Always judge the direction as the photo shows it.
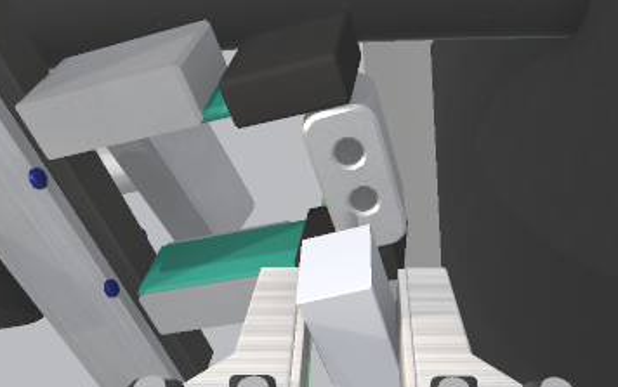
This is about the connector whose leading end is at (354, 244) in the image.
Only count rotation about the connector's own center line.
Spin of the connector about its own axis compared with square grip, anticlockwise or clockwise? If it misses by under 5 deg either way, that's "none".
anticlockwise
